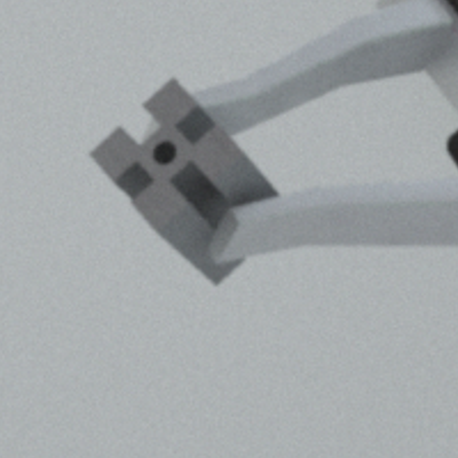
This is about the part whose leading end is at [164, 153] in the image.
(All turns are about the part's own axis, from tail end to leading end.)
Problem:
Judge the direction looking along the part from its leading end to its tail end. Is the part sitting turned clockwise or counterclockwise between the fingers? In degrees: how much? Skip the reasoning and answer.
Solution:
8.9° counterclockwise
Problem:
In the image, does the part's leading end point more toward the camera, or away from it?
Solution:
toward
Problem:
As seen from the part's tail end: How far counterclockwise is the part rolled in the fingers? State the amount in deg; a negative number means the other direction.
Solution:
-8.9
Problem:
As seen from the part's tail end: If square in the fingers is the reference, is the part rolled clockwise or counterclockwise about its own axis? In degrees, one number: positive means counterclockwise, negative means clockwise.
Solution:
-8.9
